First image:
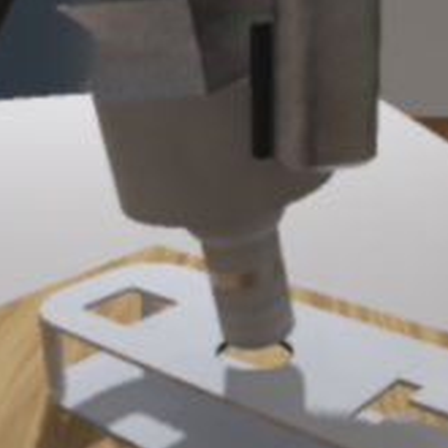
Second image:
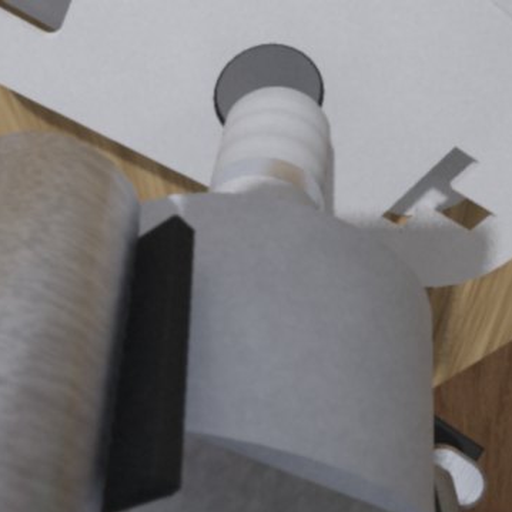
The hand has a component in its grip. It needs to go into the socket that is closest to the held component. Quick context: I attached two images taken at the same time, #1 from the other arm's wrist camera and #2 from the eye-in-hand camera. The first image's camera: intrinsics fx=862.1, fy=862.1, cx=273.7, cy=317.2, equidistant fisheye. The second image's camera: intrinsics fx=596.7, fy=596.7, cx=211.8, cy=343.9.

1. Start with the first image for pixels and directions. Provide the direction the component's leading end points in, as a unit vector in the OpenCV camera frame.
[0.17, 0.85, 0.50]

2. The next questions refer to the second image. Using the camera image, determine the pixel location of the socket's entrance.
(268, 99)

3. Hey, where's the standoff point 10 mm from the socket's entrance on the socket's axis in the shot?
(271, 138)

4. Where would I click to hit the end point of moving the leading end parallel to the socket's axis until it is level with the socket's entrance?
(275, 109)

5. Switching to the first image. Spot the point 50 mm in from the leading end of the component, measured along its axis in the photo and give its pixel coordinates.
(210, 97)

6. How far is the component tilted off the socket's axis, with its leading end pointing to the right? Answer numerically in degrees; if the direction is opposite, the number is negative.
10

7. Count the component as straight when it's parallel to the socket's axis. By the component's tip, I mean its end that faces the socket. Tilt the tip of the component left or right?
Left

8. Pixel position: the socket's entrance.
(254, 351)

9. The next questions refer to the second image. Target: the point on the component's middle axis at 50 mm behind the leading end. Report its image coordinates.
(219, 454)

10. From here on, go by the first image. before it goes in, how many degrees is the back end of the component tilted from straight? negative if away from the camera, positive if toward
+5°

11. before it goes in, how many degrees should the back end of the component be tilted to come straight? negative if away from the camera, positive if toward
-5°

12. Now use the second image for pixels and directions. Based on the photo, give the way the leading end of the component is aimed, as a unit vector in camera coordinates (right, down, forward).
[0.17, -0.85, 0.50]

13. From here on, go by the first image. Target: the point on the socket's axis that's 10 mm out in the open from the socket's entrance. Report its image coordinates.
(254, 307)

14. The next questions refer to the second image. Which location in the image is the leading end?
(277, 131)

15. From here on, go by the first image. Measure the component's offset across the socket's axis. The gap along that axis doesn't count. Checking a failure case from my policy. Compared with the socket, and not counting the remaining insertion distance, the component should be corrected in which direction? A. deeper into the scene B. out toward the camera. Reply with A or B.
A

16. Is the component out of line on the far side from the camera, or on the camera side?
On the camera side, 1.9 mm.

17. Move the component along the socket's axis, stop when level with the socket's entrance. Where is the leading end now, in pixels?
(259, 355)

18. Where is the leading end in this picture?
(259, 330)
